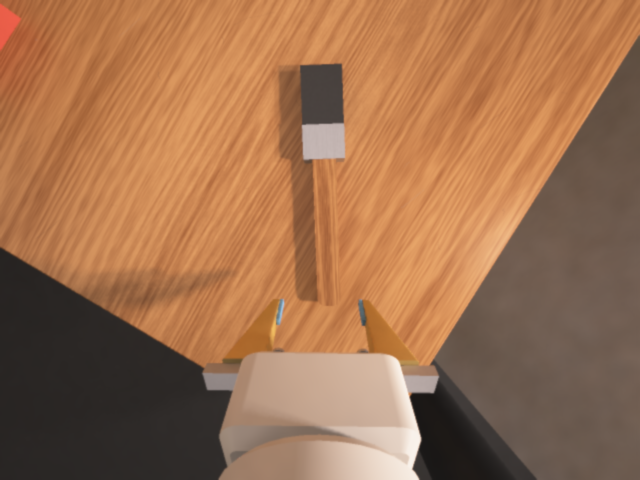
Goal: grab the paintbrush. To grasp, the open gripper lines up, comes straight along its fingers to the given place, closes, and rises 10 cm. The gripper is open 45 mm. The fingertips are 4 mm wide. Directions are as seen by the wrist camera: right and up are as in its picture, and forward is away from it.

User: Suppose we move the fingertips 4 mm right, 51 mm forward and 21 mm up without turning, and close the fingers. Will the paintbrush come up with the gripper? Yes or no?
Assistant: Yes

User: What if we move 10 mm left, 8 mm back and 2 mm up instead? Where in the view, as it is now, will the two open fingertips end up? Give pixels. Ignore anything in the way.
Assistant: (264, 299) and (342, 300)

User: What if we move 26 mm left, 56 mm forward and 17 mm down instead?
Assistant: (260, 307) and (315, 307)

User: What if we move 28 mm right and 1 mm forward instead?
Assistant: (329, 300) and (403, 301)

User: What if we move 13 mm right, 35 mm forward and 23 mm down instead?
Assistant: (308, 322) and (369, 322)

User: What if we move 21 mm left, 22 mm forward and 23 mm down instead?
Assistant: (256, 326) and (322, 327)
